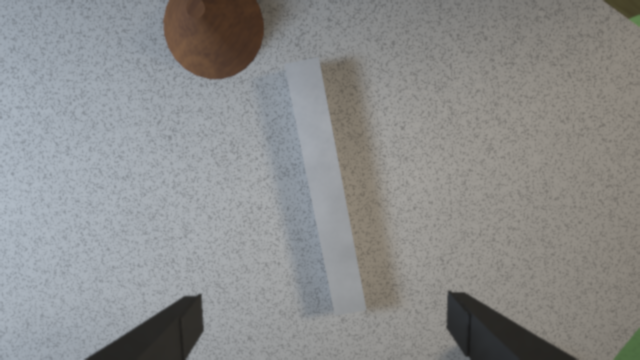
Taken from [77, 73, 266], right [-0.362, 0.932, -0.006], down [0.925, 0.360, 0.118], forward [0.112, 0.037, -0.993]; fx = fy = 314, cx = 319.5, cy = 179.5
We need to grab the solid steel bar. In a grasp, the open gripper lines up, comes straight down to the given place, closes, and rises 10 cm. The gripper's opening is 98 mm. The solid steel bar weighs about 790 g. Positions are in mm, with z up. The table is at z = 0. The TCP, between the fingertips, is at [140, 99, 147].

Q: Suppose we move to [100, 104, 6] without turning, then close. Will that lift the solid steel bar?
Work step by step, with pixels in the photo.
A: Open fingertips: [287, 182] and [405, 181]
Their height above the table: 6 mm
Way in: clear.
The fingers overlap it by 13 mm from their tips.
Width at the pads: 27 mm
Once gripped, the pads press on it head-on.
Weight: about 790 g
Center of mass: [327, 190], 7 mm horizontally from the middle of where it's gripped
The pads can hold that.
Answer: Yes.

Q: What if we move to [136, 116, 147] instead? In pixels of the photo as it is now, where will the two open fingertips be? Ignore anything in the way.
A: [247, 318] and [490, 315]

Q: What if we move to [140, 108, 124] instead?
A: [239, 293] and [445, 291]

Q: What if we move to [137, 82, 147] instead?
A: [166, 292] and [411, 289]

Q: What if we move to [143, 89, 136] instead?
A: [189, 298] and [413, 296]

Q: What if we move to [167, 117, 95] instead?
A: [251, 316] and [420, 314]

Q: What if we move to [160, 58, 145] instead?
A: [94, 319] and [332, 316]

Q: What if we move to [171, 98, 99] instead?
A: [215, 315] and [388, 313]
